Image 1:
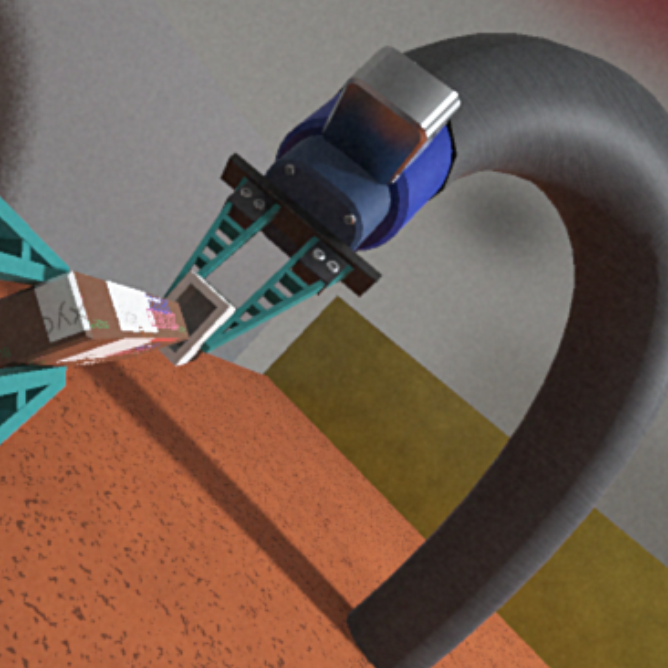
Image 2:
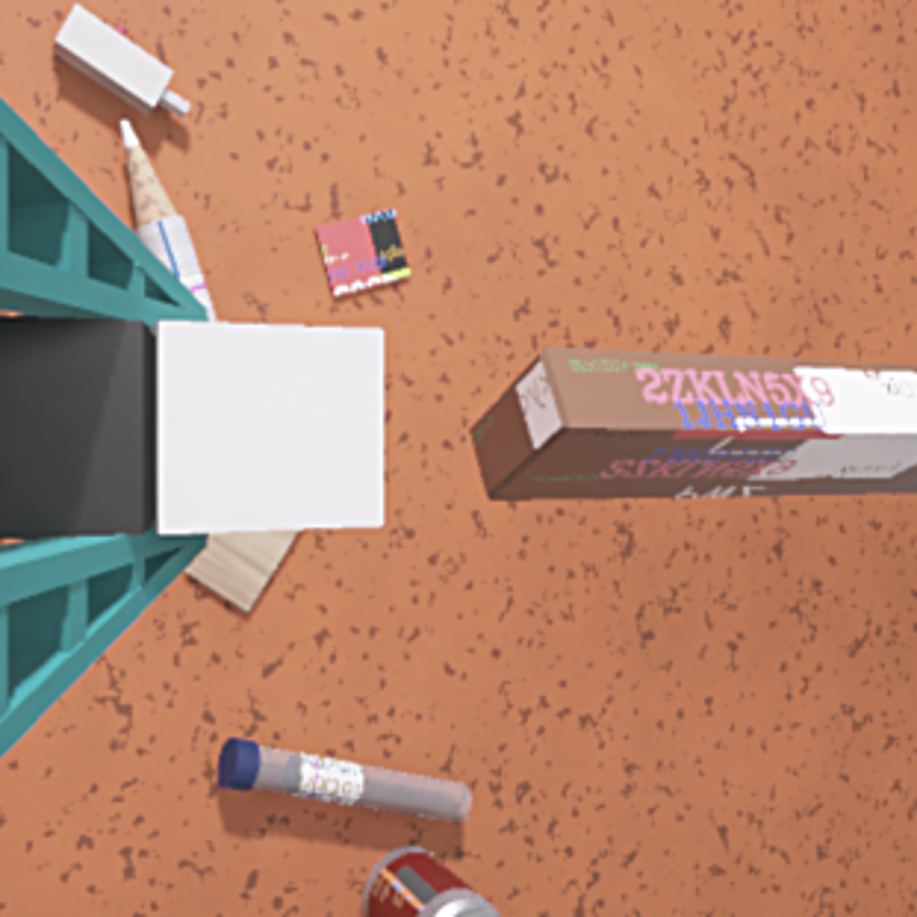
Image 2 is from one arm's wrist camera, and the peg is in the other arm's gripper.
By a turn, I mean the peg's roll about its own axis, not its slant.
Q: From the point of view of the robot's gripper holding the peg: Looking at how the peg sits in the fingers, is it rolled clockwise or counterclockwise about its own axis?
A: Counterclockwise
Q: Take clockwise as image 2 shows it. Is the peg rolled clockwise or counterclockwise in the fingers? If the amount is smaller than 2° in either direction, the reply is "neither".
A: Clockwise
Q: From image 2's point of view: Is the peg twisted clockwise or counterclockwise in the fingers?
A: Clockwise
